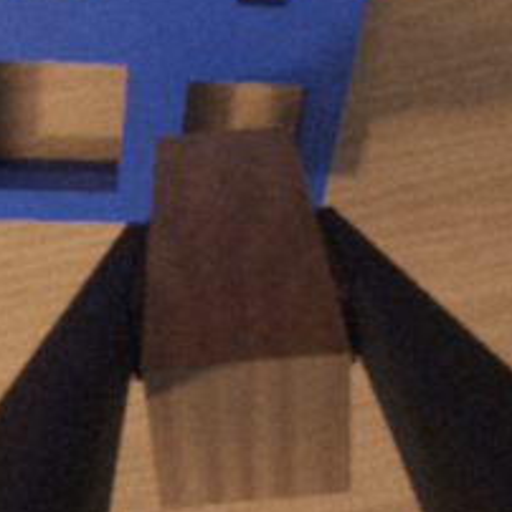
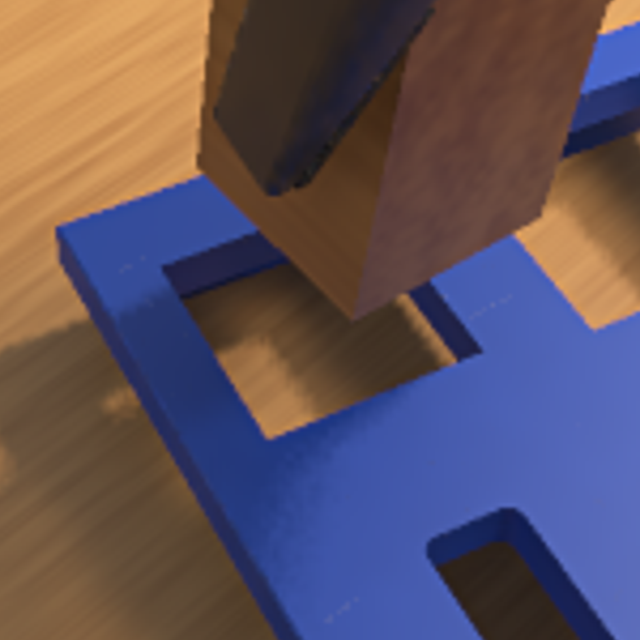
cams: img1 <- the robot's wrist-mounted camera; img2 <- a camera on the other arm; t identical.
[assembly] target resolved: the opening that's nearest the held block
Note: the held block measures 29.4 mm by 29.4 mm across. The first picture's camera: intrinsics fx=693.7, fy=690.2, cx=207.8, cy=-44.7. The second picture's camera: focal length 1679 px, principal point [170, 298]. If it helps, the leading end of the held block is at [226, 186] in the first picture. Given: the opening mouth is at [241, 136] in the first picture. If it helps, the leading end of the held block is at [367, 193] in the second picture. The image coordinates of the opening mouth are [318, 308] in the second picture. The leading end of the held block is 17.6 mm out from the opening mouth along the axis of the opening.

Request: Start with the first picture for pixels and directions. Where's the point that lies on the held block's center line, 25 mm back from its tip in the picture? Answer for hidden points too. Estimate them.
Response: [235, 273]

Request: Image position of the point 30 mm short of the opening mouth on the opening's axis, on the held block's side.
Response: [263, 223]

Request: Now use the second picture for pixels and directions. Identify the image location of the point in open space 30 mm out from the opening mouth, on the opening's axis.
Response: [334, 139]

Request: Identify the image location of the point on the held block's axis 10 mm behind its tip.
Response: [379, 132]

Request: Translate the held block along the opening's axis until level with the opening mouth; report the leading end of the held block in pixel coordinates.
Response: [355, 288]

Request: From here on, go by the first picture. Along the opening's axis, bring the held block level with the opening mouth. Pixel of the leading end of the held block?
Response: [217, 138]

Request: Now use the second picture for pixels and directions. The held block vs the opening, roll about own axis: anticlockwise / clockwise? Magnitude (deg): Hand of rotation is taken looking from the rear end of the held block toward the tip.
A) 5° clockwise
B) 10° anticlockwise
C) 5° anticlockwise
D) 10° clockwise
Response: B

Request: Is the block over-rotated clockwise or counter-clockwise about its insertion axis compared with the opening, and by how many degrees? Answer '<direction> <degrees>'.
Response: counter-clockwise 10

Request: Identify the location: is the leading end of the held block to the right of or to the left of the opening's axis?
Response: Right

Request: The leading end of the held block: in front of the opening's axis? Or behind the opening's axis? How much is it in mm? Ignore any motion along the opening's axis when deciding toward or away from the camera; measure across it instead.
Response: Behind, 4 mm
